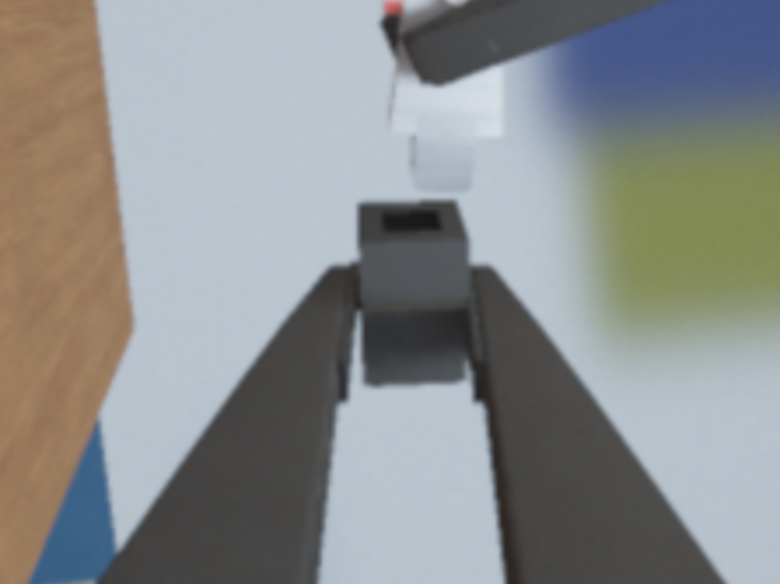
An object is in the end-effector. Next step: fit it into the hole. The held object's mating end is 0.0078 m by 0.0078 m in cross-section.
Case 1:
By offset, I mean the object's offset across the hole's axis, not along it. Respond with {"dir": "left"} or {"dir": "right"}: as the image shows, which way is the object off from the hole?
{"dir": "right"}
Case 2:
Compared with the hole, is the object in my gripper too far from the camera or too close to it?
It's too close to the camera.
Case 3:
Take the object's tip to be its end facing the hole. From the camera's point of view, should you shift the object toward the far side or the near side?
The far side
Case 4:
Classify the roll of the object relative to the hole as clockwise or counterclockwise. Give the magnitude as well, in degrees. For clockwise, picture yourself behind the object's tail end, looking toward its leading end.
Unclear from this view: probably between 5.0 deg clockwise and 24.0 deg counterclockwise. I'd look again from closer, or from another side.
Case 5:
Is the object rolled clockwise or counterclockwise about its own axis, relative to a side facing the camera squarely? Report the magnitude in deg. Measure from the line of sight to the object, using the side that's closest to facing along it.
Can't tell exactly from this view: probably between 1.0 deg clockwise and 28.0 deg counterclockwise. A closer look or another angle would help.
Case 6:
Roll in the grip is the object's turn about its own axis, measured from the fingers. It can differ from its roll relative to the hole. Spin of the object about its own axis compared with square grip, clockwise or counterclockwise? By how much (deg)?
Unclear from this view: somewhere between 16.0 deg clockwise and 13.0 deg counterclockwise. A closer look or another angle would help.
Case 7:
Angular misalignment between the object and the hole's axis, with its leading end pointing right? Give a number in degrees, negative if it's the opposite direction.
-3.3
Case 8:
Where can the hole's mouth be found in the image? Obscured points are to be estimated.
(410, 219)
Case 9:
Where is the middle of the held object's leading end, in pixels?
(439, 183)
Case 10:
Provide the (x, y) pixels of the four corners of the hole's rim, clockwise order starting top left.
(380, 210), (436, 208), (442, 230), (383, 232)
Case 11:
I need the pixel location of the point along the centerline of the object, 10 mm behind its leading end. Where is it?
(444, 112)
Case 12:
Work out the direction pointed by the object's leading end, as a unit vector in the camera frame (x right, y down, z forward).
[-0.05, 0.94, 0.34]
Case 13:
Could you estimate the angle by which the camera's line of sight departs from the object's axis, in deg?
69.5 deg
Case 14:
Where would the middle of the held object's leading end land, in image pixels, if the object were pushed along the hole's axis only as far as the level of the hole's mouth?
(439, 238)
